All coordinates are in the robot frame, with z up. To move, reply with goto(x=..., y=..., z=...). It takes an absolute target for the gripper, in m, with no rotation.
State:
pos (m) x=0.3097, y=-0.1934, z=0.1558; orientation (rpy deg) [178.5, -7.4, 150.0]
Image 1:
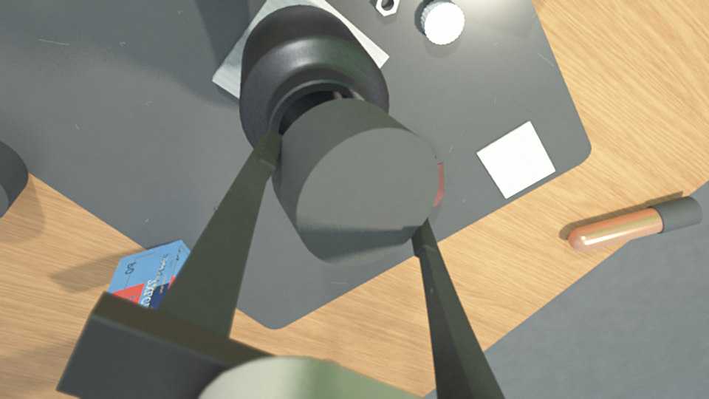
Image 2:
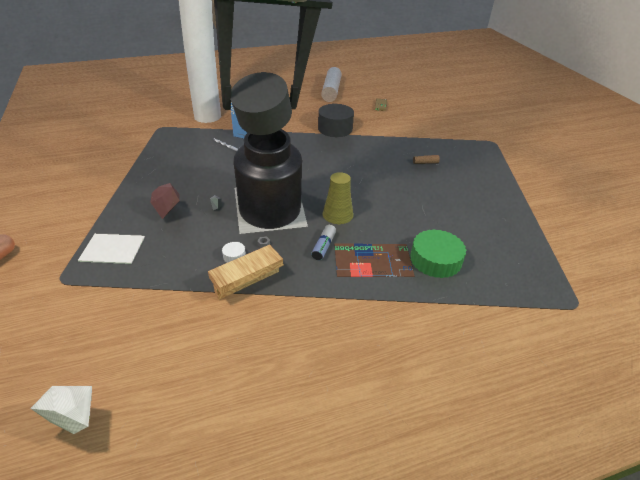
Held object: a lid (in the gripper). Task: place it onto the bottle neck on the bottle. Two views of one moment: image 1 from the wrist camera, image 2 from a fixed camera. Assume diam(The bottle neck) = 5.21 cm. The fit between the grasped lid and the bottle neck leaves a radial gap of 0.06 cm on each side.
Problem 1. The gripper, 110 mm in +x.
goto(x=0.4197, y=-0.1934, z=0.1558)
